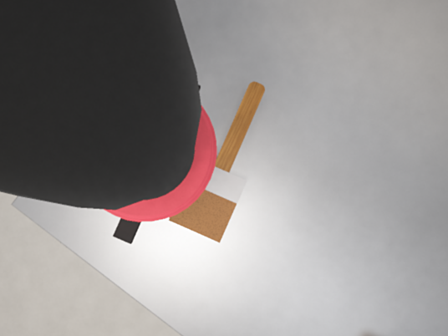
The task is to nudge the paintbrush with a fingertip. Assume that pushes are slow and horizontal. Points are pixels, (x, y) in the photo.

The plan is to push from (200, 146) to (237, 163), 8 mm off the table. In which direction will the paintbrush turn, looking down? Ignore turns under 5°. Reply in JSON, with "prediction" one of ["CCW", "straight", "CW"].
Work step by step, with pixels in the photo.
In the photo, it goes mostly right.
The center of mass is at (218, 175).
The push's line passes above the center of mass.
Pushing right, above the center of mass, turns it clockwise.
Answer: {"prediction": "CW"}
